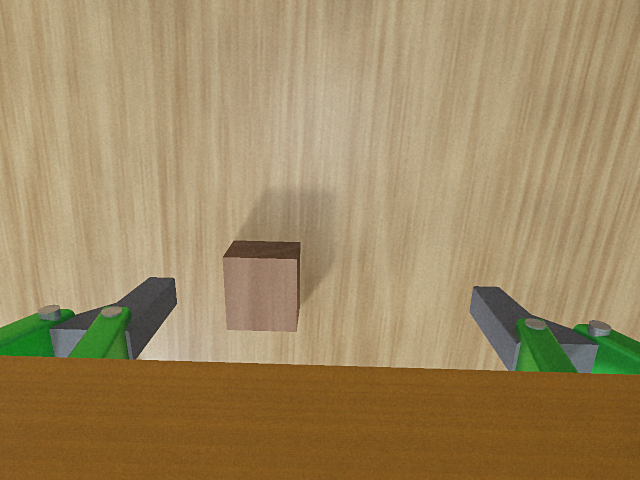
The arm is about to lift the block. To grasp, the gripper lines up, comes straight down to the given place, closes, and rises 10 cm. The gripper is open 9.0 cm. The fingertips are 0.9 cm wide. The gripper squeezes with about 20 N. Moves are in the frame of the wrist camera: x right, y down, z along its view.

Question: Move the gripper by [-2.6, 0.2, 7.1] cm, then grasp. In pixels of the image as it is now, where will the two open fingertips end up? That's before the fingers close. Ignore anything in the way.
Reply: [172, 277] and [361, 282]

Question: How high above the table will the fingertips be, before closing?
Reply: 0.7 cm

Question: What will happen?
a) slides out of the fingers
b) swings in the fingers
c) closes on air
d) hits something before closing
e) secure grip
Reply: e

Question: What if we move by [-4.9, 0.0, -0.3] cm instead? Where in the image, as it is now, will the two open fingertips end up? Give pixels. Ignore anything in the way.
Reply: [7, 292] and [309, 301]

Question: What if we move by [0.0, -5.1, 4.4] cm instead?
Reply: [212, 154] and [432, 160]

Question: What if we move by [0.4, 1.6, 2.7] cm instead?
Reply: [213, 325] and [456, 332]

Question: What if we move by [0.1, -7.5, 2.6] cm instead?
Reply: [204, 80] and [449, 85]

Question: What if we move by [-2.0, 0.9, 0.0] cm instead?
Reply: [109, 320] and [403, 328]

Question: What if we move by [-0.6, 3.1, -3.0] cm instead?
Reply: [105, 440] and [490, 453]

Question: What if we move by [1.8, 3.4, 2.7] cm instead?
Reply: [250, 374] and [493, 382]

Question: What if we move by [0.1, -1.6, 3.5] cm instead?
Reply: [209, 239] and [440, 245]
